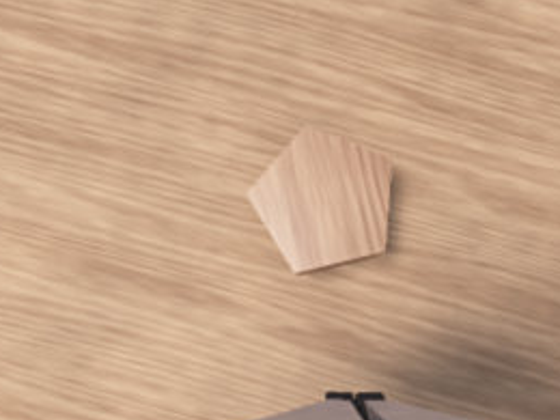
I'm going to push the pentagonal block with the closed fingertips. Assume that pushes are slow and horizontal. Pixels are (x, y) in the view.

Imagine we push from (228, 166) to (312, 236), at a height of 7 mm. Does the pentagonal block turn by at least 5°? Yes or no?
Yes
